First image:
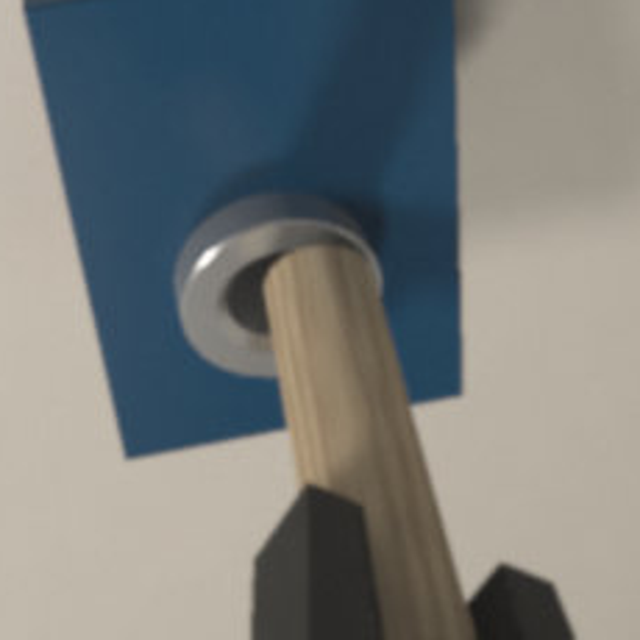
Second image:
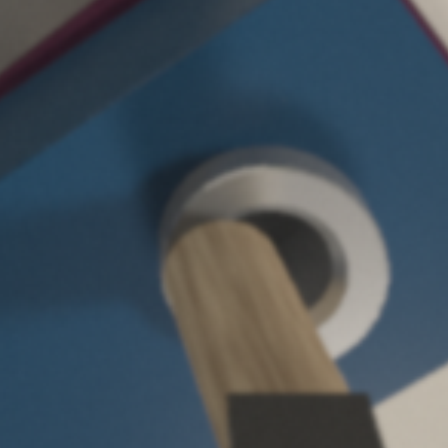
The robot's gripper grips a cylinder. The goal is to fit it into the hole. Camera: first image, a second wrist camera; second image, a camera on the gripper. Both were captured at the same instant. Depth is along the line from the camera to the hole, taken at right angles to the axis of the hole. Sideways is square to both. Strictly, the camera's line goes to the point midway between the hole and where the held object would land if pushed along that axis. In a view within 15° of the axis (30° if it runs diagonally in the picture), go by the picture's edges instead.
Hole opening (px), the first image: (282, 303)
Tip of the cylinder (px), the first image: (316, 273)
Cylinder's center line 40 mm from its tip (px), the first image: (378, 552)
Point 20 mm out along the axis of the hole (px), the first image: (320, 413)
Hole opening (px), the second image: (273, 272)
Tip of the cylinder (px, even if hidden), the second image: (218, 266)
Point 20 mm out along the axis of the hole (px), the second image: (297, 362)
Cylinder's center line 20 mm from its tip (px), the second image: (258, 360)
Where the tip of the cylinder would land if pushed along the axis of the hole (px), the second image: (217, 262)
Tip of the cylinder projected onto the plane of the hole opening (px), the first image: (314, 268)
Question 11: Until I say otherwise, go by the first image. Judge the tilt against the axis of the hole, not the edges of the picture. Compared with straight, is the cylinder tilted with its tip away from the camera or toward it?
It's tilted with its tip toward the camera.
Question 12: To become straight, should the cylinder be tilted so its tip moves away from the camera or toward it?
It should be tilted so its tip moves away from the camera.
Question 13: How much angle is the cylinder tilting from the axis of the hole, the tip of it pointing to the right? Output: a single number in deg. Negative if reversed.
7
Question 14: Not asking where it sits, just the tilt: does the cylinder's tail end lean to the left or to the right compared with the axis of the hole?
Left
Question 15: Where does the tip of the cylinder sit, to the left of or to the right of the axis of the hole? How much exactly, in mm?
Right, 6.1 mm
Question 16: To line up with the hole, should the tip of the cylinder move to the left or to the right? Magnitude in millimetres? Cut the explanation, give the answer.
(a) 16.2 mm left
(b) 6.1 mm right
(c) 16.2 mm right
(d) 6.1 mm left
d
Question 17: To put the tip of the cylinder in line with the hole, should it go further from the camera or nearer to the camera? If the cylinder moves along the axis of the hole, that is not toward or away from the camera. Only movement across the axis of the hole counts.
Further
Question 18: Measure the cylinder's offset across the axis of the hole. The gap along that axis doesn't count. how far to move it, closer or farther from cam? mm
farther, 4.2 mm
